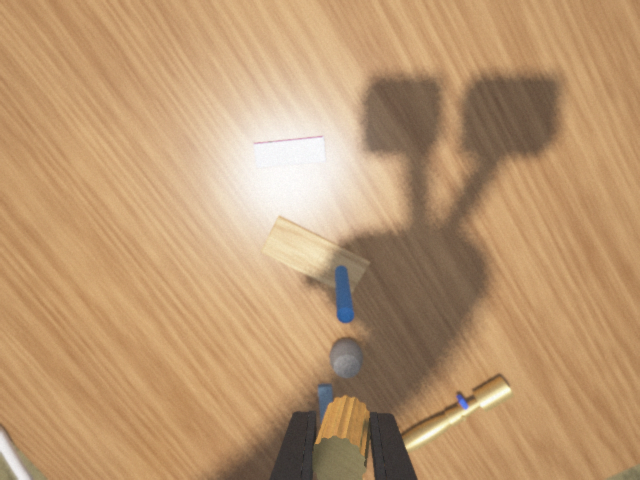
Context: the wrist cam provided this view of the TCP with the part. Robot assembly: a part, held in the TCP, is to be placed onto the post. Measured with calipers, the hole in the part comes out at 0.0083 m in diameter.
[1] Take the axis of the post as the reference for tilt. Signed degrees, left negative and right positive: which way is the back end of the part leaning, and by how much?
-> -10°
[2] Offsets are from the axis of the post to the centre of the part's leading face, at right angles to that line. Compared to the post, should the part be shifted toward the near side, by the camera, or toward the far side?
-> Toward the near side, 8.0 mm.
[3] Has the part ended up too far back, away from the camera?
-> Yes
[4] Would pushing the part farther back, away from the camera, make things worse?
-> Yes
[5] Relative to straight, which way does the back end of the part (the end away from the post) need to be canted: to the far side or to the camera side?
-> Far side
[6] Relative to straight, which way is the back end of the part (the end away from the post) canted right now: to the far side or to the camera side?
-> Camera side
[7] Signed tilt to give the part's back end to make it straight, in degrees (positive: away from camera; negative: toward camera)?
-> +11°
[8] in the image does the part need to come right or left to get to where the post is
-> right
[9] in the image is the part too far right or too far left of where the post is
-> too far left
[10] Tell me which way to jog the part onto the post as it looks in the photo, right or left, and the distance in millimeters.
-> Right, 2.1 millimeters
